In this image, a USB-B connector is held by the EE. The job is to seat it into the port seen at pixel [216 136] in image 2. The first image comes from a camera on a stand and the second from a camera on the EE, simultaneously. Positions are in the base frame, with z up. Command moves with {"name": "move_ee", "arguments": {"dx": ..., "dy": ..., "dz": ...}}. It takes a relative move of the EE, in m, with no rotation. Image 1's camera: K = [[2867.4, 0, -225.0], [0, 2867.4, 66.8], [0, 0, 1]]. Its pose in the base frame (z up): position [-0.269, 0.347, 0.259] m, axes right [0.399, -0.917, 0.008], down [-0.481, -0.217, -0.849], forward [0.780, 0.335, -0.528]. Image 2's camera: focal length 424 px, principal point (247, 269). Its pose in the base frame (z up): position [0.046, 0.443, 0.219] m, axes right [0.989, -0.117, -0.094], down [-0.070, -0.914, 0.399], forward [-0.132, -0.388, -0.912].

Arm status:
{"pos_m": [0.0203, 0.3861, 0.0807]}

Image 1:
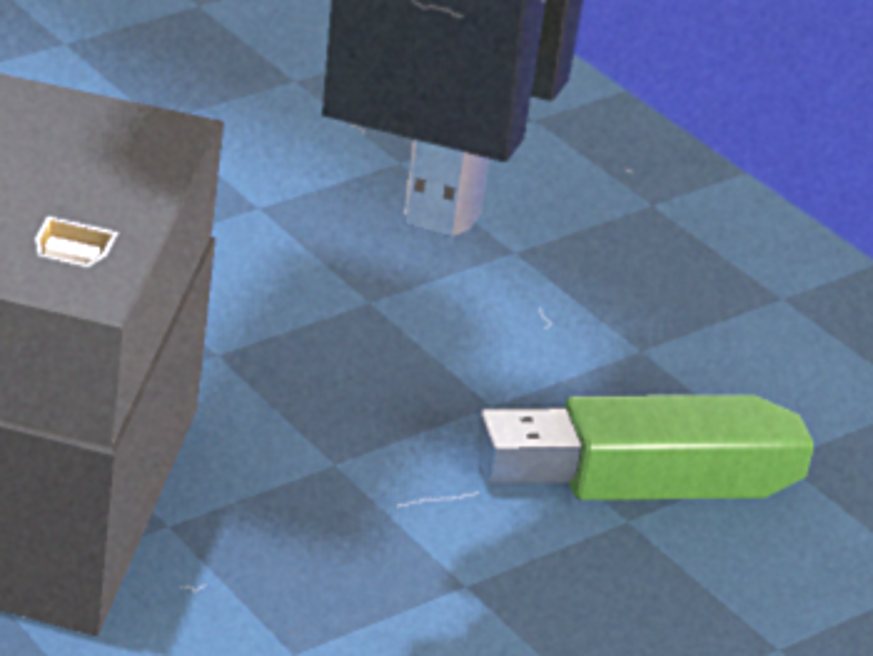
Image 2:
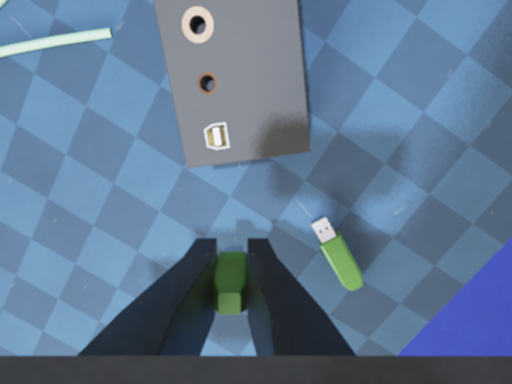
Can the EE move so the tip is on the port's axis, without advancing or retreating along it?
{"name": "move_ee", "arguments": {"dx": -0.0028, "dy": 0.0435, "dz": 0.0000}}
